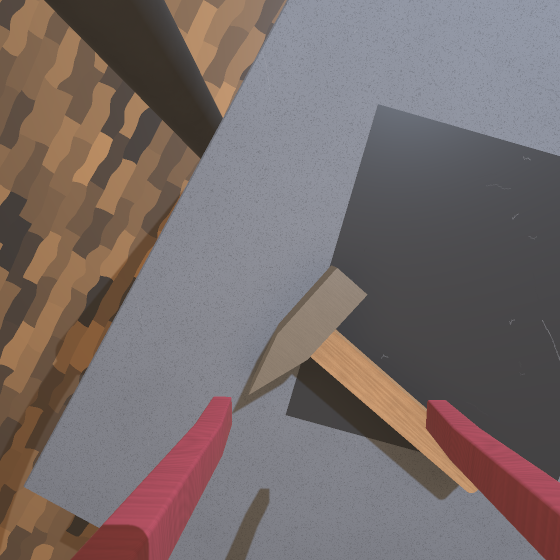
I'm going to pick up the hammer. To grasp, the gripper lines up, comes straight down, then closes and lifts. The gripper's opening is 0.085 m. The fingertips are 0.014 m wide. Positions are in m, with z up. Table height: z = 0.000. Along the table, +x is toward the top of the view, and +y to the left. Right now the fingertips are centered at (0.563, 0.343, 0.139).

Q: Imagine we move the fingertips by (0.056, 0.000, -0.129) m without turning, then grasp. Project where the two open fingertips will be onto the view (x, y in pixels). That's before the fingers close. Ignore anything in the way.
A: (257, 265) and (360, 265)

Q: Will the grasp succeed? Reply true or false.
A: false

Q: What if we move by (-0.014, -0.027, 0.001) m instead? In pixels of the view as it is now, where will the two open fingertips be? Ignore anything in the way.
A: (293, 443) and (489, 446)

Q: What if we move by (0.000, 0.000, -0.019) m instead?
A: (238, 391) and (409, 394)

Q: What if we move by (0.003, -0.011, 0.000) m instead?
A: (257, 404) and (453, 407)

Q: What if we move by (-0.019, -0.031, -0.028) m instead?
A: (298, 418) and (459, 421)
